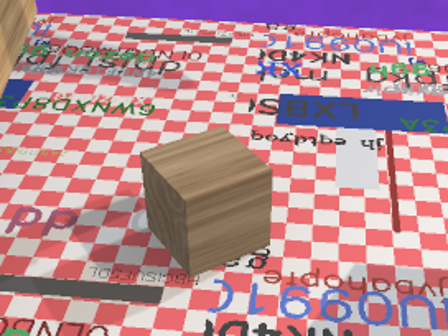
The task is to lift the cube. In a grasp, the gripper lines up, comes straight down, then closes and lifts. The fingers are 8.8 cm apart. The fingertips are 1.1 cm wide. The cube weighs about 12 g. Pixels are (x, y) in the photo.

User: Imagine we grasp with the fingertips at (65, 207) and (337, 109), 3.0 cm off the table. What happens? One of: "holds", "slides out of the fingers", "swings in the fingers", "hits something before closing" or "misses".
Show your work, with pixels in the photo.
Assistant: Way in: clear.
Between the pads: nothing. They close 0.3 cm short of it.
Answer: misses
